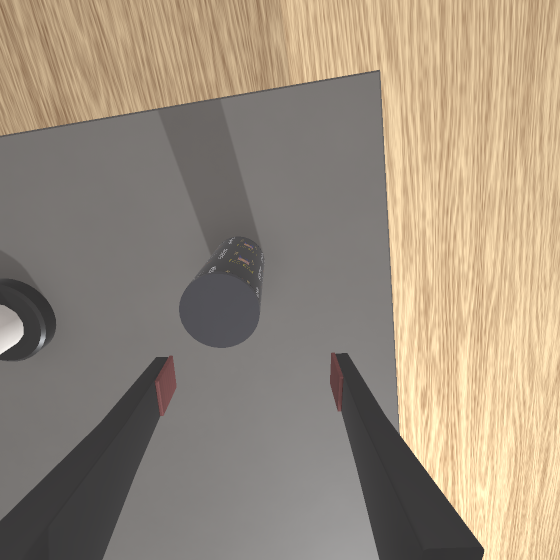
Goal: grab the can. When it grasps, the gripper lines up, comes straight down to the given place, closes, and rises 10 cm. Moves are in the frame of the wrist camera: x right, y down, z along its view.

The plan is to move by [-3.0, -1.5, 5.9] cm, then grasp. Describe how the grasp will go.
The fingers miss it, and close on air.
